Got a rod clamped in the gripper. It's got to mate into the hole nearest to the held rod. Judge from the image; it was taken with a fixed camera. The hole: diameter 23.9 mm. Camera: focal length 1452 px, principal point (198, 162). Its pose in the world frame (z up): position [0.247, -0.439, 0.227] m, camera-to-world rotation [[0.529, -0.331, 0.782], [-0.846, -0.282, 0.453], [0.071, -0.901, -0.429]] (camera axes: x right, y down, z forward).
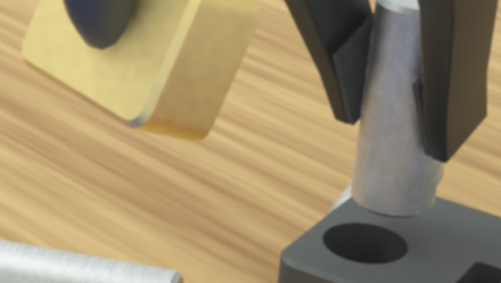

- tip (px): (391, 200)
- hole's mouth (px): (365, 242)
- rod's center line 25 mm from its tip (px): (403, 119)
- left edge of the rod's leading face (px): (355, 195)
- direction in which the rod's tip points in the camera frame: [-0.07, 0.90, 0.43]
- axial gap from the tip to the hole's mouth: 9 mm

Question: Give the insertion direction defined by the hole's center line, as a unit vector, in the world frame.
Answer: [0.00, 0.00, -1.00]

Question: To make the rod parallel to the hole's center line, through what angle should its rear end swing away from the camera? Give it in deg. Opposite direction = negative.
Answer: 0.0

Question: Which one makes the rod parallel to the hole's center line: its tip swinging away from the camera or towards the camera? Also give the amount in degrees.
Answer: 0.0°

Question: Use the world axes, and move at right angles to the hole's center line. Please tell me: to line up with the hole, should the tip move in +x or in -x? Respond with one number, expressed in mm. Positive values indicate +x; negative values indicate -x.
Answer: -11

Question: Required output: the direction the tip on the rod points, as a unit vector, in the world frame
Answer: [0.00, 0.00, -1.00]

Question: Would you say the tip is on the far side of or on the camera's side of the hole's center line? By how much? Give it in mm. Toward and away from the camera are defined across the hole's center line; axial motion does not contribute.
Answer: 9 mm to the far side
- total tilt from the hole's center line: 0.0°
